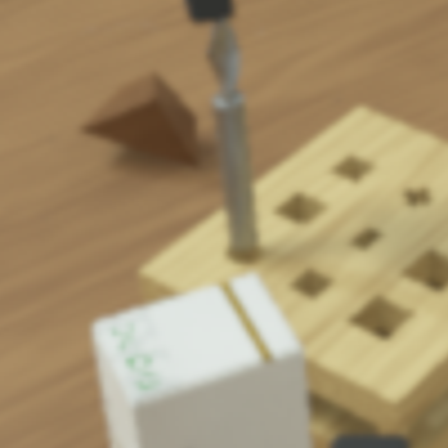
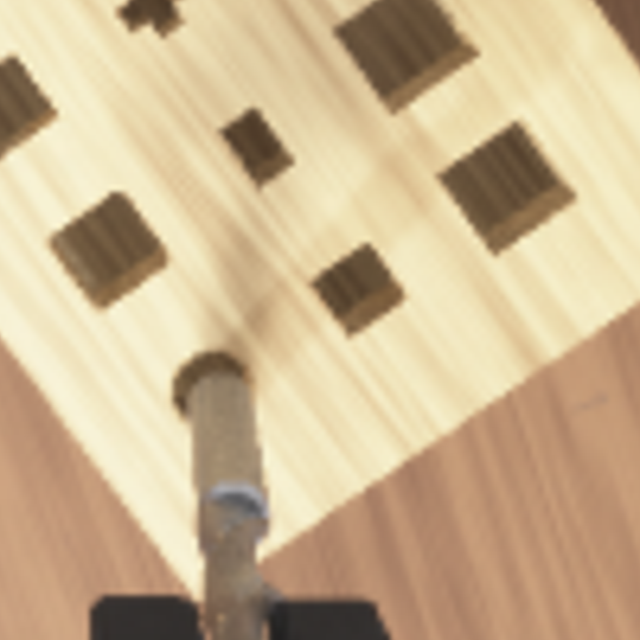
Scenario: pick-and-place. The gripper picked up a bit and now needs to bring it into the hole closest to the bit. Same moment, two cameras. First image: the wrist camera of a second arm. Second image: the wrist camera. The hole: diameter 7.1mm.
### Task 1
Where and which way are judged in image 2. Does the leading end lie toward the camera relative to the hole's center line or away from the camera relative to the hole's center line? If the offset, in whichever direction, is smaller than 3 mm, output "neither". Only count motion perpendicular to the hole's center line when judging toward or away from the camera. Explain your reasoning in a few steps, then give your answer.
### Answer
Image 2: leading end at (221, 402), hole at (212, 391)
Image 1: leading end at (244, 242), hole at (245, 251)
Let g be the gap along the axis, d the offset away from image 2's camera, and s the offset to the right in image 2
s ≈ 0.4 mm
In image 2 it looks 1.2 mm out along the axis: 0.29 g + 0.96 d = 1.2
In image 1 it looks 1.7 mm out along the axis: 0.78 g - 0.29 d - 0.55 s = 1.7
Solving: g = 2.6 mm, d = 0.5 mm
Final answer: neither
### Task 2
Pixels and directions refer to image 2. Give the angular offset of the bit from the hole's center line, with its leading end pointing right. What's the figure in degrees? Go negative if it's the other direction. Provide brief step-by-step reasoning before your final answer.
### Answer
Leading end at (221, 402)
50 mm back along its center line: (243, 612)
If it were straight, that would be at (291, 612)
The difference has a component of 45.8 px left
At about 14.82 px/mm, that's 45.8 / 14.82 = 3.1 mm
Its rear end leans asin(3.1 / 50) = 4° that way, so its leading end points right
Final answer: 4
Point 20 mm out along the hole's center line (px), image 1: (237, 164)
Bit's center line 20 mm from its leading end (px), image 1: (233, 150)
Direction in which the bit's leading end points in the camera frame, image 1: [0.04, 0.86, 0.50]
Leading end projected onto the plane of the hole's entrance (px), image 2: (218, 394)
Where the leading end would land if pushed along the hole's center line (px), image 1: (245, 253)
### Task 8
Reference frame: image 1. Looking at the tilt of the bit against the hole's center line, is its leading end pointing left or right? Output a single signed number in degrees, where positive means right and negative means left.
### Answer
1
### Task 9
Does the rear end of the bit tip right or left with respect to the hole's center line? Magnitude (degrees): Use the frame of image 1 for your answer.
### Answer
1 degree left
